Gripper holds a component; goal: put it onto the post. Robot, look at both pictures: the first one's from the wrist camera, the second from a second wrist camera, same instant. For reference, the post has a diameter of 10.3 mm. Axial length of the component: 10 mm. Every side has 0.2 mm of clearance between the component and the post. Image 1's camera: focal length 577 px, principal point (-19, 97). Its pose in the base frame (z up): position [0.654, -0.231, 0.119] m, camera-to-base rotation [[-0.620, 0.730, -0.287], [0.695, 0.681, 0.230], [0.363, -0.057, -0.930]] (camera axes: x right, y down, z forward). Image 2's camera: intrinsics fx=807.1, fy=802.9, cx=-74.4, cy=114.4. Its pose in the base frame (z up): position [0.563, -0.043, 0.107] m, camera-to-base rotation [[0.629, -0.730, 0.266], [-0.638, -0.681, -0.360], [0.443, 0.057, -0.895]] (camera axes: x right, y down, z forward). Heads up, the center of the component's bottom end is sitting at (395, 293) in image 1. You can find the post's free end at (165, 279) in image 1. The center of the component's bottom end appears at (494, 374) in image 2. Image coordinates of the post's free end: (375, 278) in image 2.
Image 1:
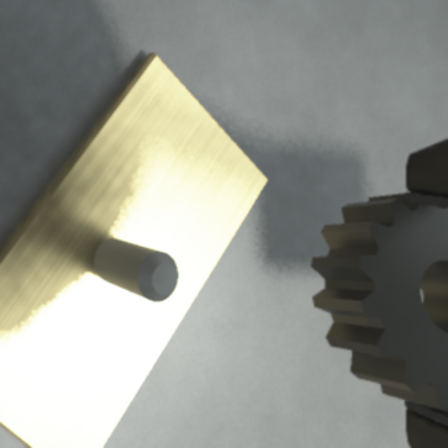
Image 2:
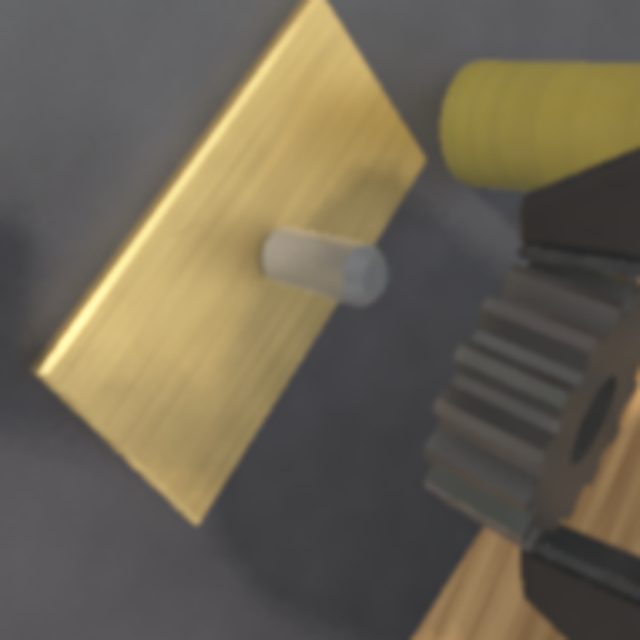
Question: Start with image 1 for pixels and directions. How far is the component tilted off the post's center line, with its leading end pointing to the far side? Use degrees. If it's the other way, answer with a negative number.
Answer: 13

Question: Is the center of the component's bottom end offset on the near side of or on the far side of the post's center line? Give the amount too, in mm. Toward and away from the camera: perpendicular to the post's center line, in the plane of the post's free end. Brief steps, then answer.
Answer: Image 1: leading end at (395, 293), post at (165, 279)
Image 2: leading end at (494, 374), post at (375, 278)
Let g be the gap along the axis, d the offset away from image 1's camera, and s the offset downward in image 1
s ≈ -9.1 mm
In image 1 it looks 34.5 mm out along the axis: 0.65 g + 0.76 d + 0.04 s = 34.5
In image 2 it looks 13.8 mm out along the axis: 0.84 g - 0.55 d + 0.04 s = 13.8
Solving: g = 30.1 mm, d = 20.2 mm
Final answer: Far side, 20.2 mm

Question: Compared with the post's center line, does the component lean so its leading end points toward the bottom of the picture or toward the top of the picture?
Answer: Down

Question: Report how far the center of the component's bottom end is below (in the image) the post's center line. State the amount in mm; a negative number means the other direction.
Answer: -9.1
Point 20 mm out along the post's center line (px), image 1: (244, 307)
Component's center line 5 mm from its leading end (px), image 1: (423, 295)
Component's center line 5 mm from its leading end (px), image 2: (544, 397)
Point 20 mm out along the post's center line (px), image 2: (509, 312)
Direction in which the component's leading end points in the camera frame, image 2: [-0.57, -0.26, 0.78]
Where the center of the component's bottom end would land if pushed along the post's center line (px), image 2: (278, 305)
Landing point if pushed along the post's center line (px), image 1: (249, 257)

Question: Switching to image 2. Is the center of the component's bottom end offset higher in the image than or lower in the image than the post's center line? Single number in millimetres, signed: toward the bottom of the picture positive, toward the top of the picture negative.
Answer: 8.2
